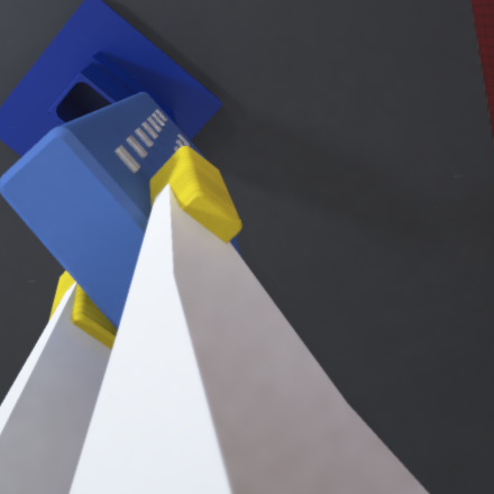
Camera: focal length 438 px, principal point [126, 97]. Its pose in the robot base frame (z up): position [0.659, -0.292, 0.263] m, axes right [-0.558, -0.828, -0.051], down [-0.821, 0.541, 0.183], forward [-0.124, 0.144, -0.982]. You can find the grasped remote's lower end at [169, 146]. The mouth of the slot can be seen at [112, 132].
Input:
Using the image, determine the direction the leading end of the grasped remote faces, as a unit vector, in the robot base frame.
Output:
[-0.16, -0.02, -0.99]
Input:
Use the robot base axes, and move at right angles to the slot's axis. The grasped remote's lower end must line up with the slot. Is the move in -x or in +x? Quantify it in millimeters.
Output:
+x, 13.5 mm
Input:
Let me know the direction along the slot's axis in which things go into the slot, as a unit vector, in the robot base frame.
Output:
[0.00, 0.00, -1.00]
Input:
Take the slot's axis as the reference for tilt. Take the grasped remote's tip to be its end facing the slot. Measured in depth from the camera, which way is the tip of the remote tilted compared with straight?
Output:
Away from the camera
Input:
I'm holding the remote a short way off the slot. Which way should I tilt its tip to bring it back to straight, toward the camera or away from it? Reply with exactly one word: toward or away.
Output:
toward
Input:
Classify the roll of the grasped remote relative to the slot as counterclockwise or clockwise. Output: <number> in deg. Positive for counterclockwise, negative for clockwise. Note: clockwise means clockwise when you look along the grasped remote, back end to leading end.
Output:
-7
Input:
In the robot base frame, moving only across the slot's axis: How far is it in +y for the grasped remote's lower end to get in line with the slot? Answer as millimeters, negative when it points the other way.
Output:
18.4
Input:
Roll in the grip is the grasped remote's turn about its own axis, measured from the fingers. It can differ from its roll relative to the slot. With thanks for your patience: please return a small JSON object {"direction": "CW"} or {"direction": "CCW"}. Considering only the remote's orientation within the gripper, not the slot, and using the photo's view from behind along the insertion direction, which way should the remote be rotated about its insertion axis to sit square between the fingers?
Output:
{"direction": "CCW"}
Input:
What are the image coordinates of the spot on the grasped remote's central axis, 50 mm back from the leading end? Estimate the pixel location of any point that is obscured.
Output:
[157, 179]
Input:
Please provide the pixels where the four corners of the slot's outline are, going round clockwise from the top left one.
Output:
[80, 77], [171, 153], [142, 185], [52, 112]
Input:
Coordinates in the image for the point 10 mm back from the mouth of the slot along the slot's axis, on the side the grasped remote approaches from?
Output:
[109, 139]
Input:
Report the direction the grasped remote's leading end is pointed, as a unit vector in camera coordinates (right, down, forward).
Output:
[0.16, -0.06, 0.99]
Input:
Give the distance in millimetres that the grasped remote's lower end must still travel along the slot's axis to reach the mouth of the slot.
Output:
15.1 mm
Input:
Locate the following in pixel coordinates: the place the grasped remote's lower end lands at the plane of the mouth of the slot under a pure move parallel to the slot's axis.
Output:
[167, 135]
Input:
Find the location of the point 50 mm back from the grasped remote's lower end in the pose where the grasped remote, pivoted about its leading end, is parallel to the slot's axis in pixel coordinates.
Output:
[178, 202]
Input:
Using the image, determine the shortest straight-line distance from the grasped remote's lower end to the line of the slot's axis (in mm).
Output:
22.8 mm
